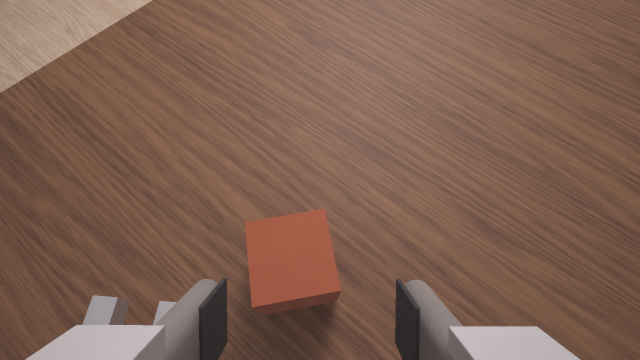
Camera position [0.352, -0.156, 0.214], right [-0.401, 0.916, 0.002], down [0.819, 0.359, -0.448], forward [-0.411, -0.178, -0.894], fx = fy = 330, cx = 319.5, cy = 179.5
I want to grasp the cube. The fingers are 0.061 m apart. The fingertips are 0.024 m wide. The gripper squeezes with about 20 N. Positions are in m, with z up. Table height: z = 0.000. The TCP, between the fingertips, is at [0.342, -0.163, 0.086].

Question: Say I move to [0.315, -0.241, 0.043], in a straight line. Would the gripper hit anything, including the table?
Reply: Yes
